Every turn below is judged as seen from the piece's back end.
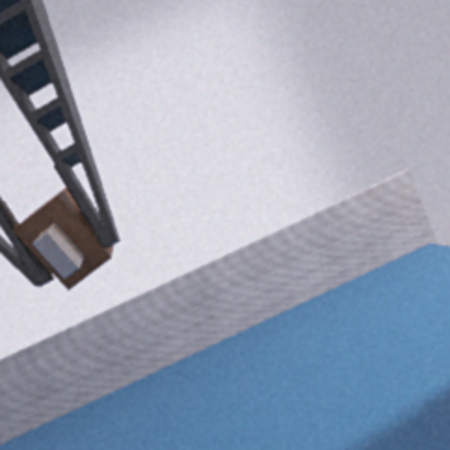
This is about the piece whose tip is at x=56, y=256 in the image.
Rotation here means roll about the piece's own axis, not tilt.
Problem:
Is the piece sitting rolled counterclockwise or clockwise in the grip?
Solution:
clockwise
